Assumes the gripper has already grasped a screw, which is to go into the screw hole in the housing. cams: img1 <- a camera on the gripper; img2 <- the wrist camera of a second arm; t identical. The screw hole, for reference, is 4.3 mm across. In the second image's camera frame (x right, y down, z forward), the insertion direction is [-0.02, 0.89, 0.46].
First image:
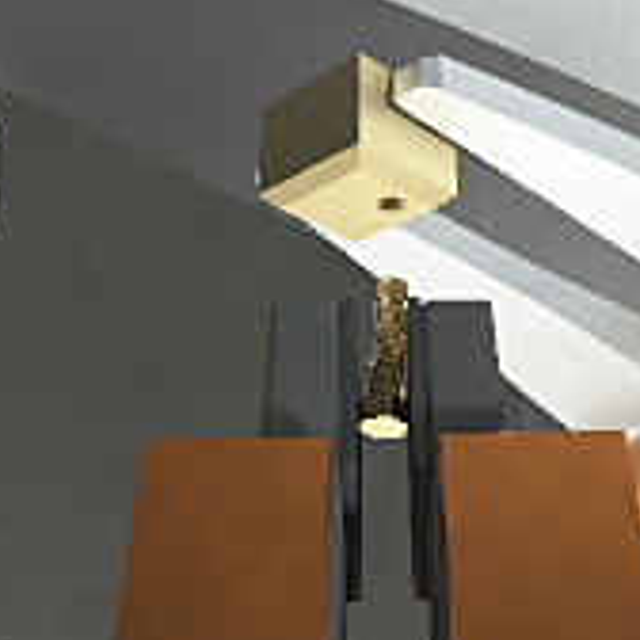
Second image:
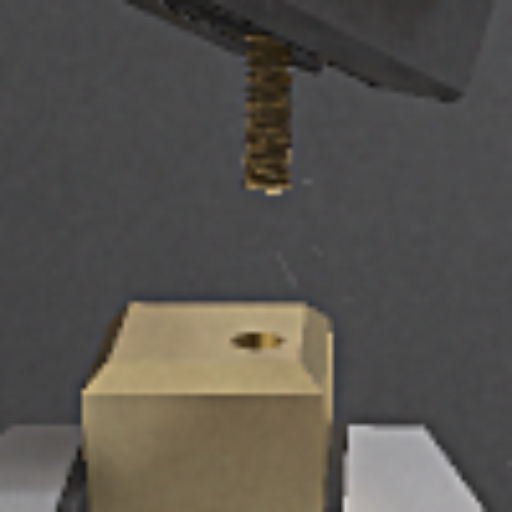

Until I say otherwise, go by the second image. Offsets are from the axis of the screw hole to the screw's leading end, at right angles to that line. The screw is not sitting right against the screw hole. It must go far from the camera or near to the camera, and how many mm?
Near to the camera, by 1 mm.
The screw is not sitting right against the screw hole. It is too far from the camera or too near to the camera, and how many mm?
Too far from the camera, by 1 mm.
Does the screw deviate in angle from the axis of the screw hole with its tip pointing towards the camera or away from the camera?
Towards
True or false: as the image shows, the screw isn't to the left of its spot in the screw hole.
True
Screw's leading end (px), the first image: [392, 283]
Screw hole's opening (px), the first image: [391, 204]
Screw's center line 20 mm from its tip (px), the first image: [383, 424]
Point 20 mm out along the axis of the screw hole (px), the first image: [392, 344]
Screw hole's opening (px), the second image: [257, 341]
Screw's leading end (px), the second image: [266, 187]
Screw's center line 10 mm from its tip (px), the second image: [269, 55]
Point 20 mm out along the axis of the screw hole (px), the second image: [249, 91]
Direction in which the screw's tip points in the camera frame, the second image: [-0.06, 0.94, 0.33]
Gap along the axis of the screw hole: 12 mm
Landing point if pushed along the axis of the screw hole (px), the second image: [270, 337]
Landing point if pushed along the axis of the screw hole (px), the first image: [391, 199]
